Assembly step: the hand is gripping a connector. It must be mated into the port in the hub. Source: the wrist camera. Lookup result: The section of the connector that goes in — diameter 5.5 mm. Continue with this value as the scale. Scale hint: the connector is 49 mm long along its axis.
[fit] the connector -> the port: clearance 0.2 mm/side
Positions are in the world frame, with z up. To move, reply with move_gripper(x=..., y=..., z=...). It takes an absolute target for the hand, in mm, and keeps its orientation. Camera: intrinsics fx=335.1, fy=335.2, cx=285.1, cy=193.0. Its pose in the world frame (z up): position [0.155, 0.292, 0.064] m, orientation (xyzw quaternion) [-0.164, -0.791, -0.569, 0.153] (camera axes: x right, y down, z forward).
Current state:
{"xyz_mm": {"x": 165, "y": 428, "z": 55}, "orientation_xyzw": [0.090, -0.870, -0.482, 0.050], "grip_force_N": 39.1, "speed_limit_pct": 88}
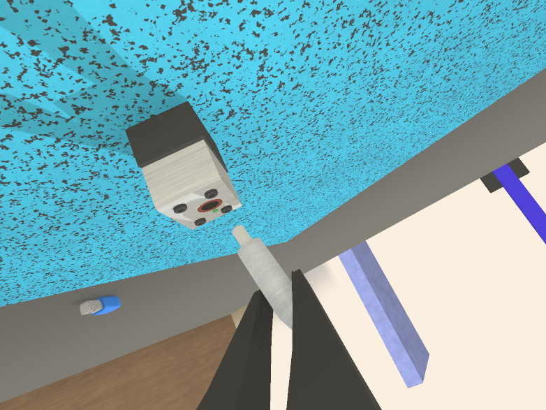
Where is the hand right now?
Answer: {"x": 165, "y": 428, "z": 55}
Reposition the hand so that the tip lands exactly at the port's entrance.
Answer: move_gripper(x=166, y=393, z=54)
